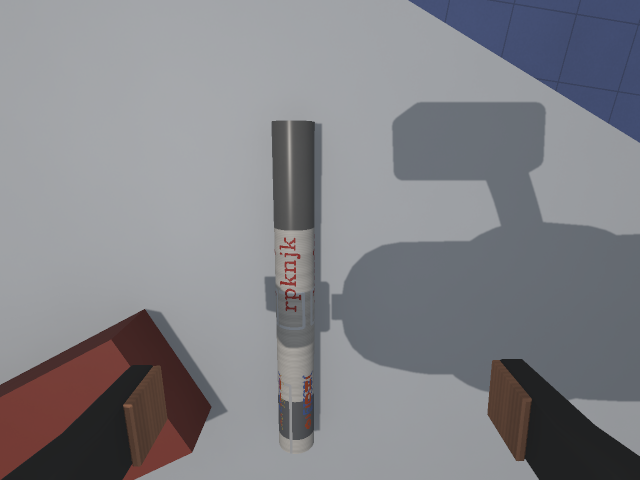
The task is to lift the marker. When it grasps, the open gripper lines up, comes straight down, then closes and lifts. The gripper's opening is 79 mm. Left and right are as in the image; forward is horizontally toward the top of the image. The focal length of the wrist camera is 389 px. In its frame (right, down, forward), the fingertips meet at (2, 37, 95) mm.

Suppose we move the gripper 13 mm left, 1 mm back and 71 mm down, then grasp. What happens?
It's held firmly, and lifts cleanly.

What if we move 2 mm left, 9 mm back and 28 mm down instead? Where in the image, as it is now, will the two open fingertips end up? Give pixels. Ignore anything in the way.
(194, 363) and (441, 359)

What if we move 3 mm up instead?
(160, 399) and (493, 393)

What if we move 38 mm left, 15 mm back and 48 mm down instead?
(117, 348) and (329, 344)

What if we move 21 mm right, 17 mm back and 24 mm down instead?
(266, 393) and (518, 389)

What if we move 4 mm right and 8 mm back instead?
(185, 420) and (502, 415)

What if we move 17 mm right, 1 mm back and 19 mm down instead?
(249, 353) and (519, 349)
